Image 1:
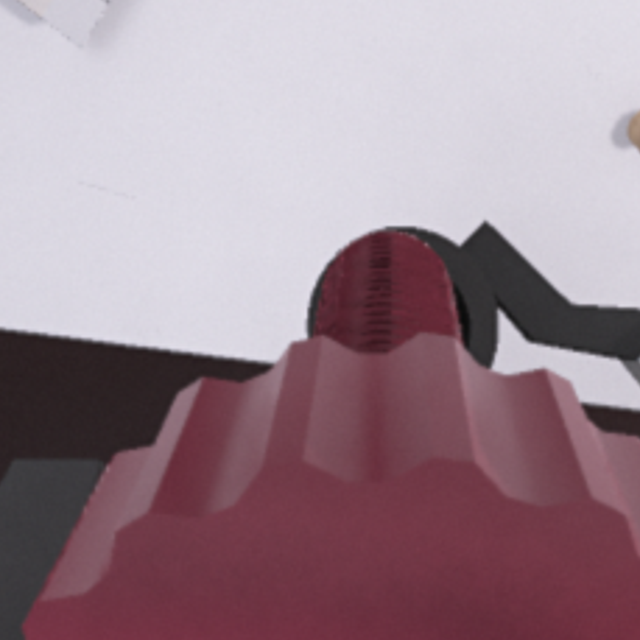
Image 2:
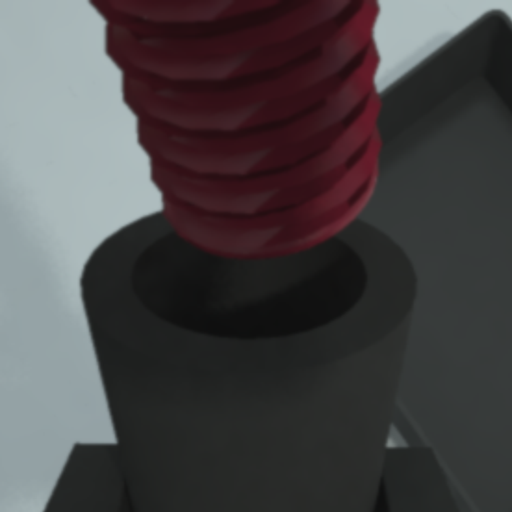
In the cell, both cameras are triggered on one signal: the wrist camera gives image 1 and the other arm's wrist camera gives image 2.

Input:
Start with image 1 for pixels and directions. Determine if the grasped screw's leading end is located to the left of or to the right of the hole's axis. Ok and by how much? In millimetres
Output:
Left, 2 mm

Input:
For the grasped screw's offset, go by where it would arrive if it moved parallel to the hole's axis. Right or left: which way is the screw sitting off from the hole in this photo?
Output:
left

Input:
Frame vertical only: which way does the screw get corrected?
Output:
Toward the bottom

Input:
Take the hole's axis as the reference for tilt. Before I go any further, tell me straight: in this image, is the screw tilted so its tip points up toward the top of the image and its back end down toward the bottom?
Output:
Yes

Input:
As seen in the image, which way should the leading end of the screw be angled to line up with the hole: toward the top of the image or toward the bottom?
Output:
bottom

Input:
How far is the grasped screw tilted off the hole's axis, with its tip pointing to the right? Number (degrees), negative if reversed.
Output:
-2

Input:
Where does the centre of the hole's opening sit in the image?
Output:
(402, 330)

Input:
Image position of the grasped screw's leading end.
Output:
(388, 296)

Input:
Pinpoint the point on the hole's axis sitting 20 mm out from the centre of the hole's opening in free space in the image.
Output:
(399, 334)

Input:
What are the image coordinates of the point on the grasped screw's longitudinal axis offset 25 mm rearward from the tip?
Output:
(388, 354)

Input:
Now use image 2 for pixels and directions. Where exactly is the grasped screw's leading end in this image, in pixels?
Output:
(270, 185)

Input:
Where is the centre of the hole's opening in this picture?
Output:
(249, 271)

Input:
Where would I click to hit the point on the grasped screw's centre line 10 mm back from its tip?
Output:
(248, 64)

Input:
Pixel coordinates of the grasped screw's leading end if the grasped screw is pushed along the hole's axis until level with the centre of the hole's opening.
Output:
(270, 244)

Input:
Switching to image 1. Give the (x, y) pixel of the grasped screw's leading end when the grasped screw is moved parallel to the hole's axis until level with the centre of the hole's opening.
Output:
(389, 296)
